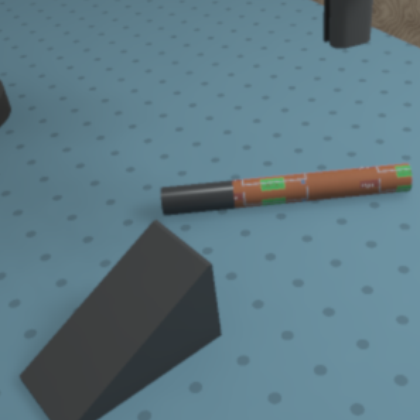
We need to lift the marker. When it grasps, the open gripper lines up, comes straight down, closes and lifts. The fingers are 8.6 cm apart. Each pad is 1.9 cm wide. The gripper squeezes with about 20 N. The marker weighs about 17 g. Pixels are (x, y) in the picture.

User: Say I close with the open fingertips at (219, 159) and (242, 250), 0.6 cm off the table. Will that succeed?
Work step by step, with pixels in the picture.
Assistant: Way in: clear.
The fingers overlap it by 1.0 cm from their tips.
Width at the pads: 1.6 cm
Once gripped, the pads press on it head-on.
Weight: about 17 g
Center of mass: (285, 189), 3.1 cm horizontally from the middle of where it's gripped
The pads can hold that.
Answer: Yes
